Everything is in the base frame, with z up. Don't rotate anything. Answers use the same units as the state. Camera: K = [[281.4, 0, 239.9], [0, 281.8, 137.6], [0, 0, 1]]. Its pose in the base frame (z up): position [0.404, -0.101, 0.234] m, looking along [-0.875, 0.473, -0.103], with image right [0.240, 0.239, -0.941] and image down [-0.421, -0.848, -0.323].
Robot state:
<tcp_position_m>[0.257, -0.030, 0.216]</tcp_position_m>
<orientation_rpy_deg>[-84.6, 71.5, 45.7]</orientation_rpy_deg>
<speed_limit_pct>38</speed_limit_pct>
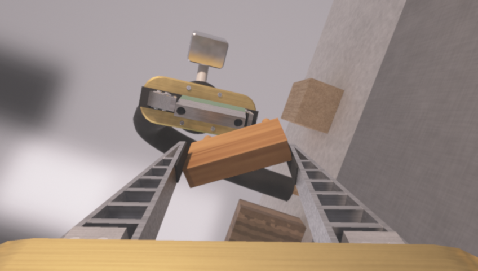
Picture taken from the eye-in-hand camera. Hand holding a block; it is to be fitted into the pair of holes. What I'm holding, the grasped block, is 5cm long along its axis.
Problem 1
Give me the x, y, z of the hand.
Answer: [0.257, -0.030, 0.216]

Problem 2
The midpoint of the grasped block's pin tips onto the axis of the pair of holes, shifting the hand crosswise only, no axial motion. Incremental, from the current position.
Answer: [0.000, -0.001, 0.020]
